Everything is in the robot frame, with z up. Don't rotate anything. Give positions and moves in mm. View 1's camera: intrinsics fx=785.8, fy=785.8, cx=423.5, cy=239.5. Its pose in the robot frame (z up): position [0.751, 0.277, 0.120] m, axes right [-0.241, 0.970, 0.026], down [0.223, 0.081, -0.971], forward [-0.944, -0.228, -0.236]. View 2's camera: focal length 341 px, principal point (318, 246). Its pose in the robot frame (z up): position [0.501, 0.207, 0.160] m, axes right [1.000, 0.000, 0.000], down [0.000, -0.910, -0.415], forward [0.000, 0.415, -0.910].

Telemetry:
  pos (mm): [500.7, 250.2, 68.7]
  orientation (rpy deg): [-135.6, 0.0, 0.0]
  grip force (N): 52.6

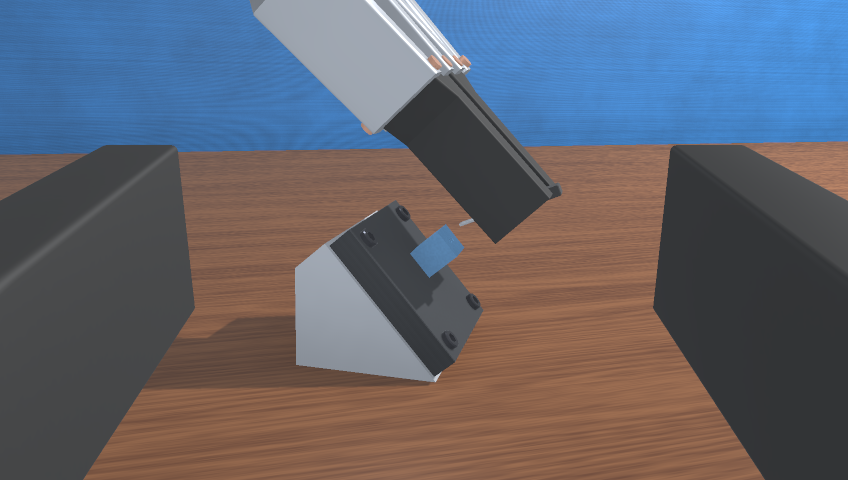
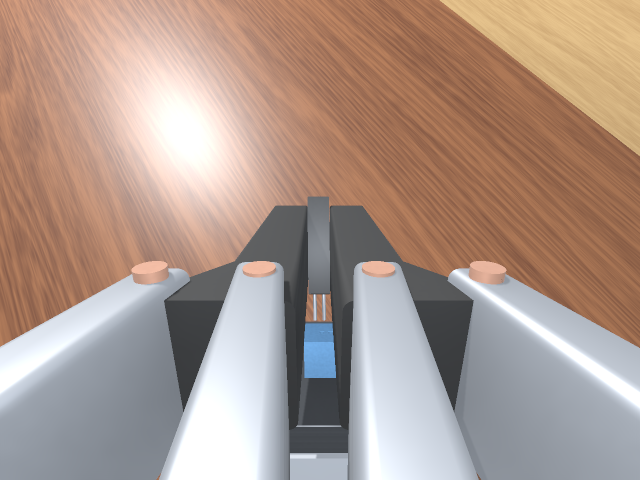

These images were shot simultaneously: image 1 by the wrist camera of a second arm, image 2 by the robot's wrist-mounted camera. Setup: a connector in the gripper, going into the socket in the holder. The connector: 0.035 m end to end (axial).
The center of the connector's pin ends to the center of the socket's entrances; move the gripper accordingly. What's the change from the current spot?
[2.0, -2.5, -5.1]
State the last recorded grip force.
52.6 N
